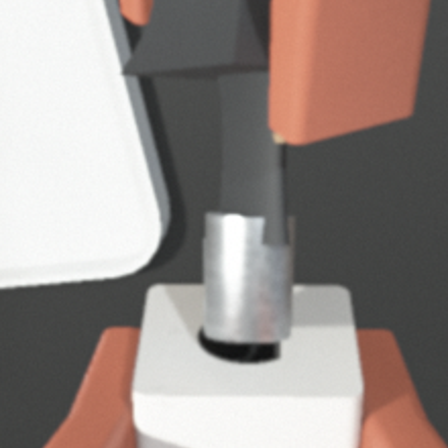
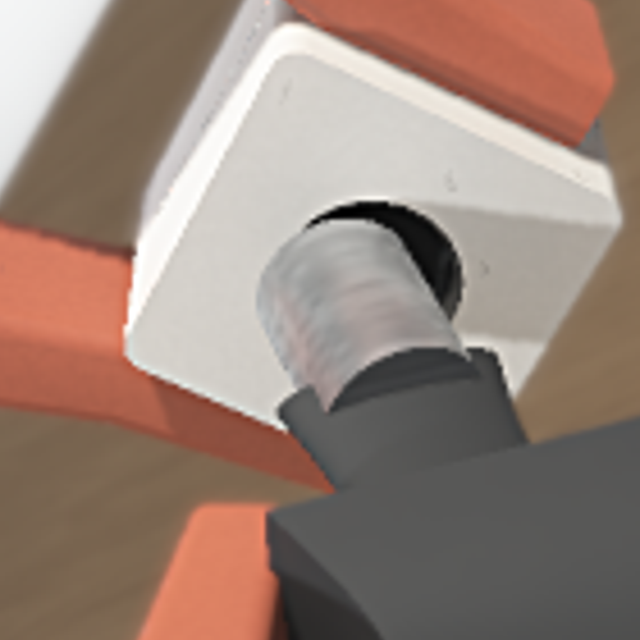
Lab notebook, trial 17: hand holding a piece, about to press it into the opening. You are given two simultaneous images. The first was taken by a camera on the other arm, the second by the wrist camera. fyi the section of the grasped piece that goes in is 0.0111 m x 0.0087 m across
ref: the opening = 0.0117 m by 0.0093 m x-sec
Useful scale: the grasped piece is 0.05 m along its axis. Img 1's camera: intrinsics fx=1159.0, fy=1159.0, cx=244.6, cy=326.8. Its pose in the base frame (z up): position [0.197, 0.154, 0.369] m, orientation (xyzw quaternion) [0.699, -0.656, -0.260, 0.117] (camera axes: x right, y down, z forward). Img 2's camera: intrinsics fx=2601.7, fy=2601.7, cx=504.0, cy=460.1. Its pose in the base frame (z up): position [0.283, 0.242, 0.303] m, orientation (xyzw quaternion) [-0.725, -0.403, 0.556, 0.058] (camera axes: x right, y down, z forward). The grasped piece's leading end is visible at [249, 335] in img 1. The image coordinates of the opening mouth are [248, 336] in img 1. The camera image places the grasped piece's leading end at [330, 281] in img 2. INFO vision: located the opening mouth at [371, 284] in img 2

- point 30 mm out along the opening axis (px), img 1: [250, 105]
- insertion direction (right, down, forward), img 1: [-0.01, 0.86, 0.51]
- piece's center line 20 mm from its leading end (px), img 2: [435, 469]
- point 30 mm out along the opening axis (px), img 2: [379, 518]
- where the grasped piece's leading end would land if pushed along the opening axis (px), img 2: [330, 267]
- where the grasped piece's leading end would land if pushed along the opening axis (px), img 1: [249, 349]
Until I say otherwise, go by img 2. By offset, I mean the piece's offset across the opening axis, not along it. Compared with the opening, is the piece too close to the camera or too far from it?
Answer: Too close
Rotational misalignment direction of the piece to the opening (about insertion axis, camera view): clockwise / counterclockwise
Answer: counterclockwise
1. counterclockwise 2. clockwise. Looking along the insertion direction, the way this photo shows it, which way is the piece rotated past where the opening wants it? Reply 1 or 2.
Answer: 1
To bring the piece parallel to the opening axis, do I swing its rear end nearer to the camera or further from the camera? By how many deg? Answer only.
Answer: 12 degrees nearer
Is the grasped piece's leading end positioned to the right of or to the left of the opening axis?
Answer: left
